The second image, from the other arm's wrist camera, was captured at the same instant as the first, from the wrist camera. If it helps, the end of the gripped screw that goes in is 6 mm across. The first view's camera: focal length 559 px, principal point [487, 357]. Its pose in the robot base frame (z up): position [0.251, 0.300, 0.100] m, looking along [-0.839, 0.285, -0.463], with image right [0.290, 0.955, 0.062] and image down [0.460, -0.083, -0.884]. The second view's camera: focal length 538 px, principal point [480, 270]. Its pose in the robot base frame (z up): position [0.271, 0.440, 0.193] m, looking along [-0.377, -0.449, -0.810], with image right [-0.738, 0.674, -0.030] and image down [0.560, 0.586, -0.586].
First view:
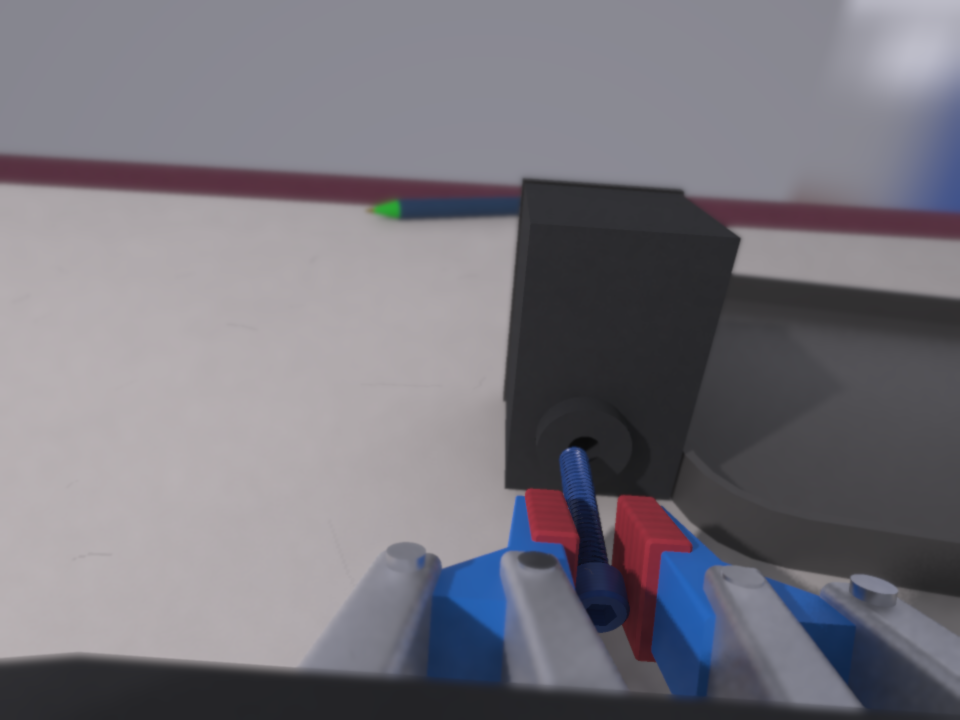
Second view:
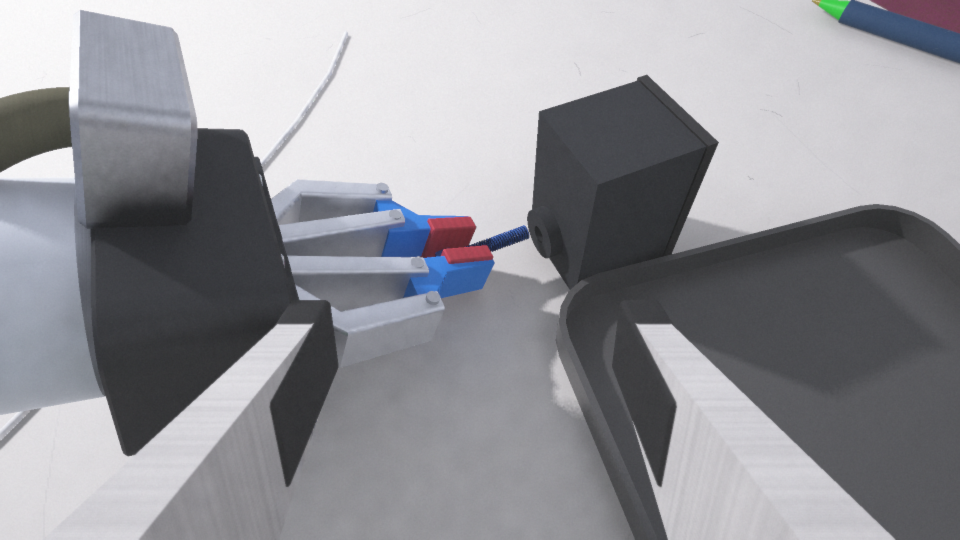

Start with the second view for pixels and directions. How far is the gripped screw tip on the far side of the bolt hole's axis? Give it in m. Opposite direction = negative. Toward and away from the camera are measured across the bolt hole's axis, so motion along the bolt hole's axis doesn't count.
+0.0011
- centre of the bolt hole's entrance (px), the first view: [584, 449]
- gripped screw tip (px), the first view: [573, 458]
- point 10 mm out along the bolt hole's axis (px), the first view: [590, 480]
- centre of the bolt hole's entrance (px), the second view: [538, 234]
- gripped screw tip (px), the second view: [526, 231]
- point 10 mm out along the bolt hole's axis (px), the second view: [515, 242]
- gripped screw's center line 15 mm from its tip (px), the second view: [491, 244]
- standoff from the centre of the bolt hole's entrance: 0.0040 m
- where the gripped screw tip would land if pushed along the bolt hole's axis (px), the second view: [535, 228]
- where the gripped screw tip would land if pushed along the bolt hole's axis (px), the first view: [571, 446]
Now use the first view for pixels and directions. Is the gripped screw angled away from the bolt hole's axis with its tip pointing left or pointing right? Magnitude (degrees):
0 degrees
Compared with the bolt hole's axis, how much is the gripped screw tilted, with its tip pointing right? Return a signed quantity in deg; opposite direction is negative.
0
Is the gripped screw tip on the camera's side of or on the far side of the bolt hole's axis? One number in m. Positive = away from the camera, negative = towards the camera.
-0.0013
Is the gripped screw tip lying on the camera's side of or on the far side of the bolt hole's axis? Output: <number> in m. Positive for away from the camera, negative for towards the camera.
-0.0013
